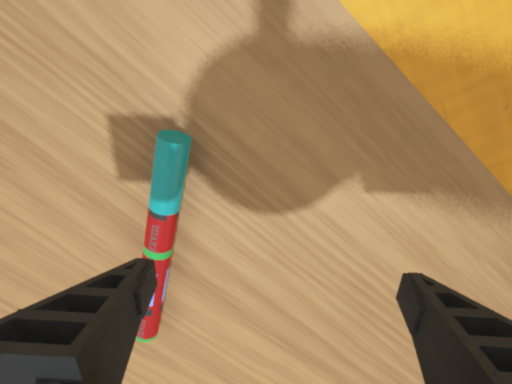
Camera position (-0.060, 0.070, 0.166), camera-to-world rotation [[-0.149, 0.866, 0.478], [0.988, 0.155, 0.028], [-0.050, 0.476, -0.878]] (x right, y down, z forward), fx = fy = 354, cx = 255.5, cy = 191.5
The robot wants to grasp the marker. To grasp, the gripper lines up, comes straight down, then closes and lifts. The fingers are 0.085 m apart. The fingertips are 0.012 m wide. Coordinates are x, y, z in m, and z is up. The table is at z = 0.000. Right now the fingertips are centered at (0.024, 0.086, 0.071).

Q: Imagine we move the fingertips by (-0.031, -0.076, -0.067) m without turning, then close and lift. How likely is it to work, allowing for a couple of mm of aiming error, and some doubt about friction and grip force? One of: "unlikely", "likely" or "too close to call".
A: unlikely

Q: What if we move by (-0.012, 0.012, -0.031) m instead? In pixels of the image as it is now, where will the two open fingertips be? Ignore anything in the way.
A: (207, 203) and (414, 213)

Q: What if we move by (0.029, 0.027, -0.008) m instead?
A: (225, 321) and (432, 333)

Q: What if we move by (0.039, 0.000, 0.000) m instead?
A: (155, 344) and (365, 357)

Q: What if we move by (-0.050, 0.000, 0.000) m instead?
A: (159, 139) and (460, 152)
